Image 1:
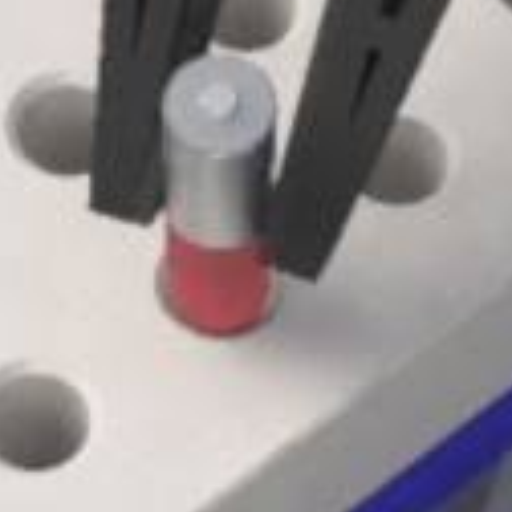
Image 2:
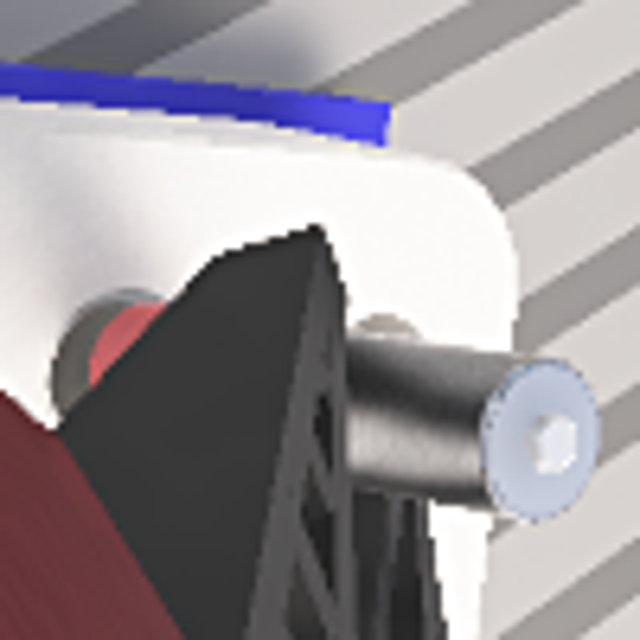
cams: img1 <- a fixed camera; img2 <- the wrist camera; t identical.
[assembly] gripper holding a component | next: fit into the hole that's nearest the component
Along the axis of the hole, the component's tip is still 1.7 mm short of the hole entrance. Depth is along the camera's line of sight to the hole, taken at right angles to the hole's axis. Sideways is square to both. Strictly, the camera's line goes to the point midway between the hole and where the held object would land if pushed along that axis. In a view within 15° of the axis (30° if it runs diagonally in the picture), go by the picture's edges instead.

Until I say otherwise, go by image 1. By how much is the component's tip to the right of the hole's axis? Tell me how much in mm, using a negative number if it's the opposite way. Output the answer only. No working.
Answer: -0.2
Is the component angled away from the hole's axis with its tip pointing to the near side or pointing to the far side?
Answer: far side
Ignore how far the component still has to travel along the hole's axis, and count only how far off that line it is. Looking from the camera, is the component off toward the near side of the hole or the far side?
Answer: Near side
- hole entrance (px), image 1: (220, 283)
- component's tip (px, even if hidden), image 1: (218, 283)
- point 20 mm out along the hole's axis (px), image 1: (227, 183)
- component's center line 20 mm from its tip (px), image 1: (219, 206)
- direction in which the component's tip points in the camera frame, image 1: [-0.02, 0.38, 0.93]
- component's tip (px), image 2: (144, 372)
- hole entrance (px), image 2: (122, 376)
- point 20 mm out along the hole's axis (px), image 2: (258, 425)
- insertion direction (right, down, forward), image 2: [-0.60, -0.05, 0.80]
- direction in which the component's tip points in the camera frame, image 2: [-0.69, 0.02, 0.72]
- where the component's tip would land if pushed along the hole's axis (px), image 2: (133, 368)
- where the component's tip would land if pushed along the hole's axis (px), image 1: (217, 291)
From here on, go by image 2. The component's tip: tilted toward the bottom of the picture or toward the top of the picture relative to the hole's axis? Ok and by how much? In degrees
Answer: down, 6 degrees
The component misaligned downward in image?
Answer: No
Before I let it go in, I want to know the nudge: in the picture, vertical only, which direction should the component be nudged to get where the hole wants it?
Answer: Down
